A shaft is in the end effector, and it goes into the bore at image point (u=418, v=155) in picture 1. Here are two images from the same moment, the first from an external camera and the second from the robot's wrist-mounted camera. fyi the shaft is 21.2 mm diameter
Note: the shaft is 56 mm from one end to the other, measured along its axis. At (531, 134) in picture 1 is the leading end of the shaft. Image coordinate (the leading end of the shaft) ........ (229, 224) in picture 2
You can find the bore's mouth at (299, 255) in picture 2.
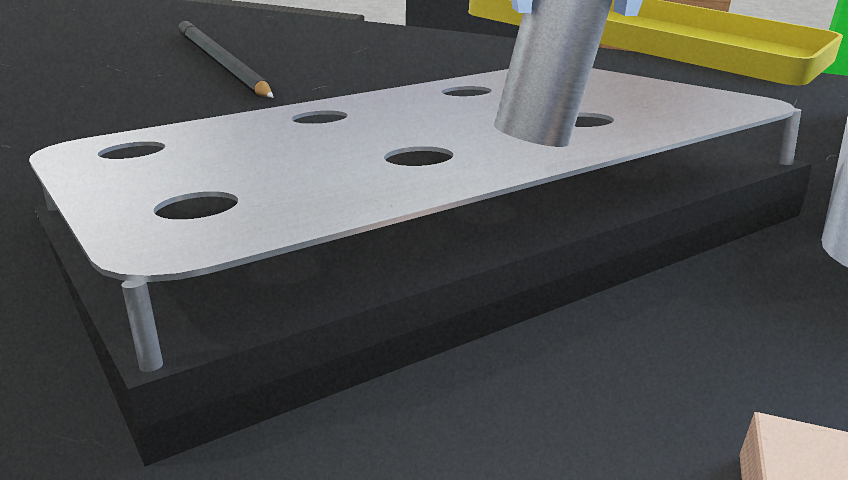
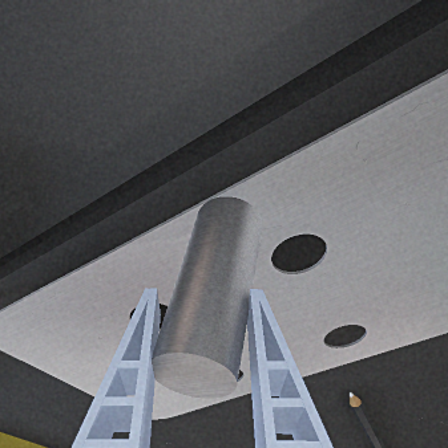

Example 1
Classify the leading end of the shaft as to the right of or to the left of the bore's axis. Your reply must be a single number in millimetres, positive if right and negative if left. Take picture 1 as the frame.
33.0
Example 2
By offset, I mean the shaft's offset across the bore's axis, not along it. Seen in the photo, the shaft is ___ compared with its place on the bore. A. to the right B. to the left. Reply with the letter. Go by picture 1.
A
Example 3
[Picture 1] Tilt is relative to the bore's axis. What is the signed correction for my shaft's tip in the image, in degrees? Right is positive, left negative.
15°
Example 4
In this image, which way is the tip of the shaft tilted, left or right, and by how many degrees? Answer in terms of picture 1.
Left, 15 degrees
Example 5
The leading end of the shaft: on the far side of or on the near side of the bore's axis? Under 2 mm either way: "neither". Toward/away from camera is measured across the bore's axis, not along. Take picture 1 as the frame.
near side
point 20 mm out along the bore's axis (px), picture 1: (416, 92)
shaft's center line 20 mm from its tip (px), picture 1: (551, 61)
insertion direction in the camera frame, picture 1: [0.04, 0.92, 0.38]
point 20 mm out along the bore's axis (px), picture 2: (310, 293)
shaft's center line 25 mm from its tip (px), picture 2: (215, 282)
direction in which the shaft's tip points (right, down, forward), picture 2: [0.20, -0.79, 0.58]
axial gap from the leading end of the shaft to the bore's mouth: 12.4 mm
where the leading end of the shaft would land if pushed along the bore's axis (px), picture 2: (225, 200)
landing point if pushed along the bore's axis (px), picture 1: (530, 177)
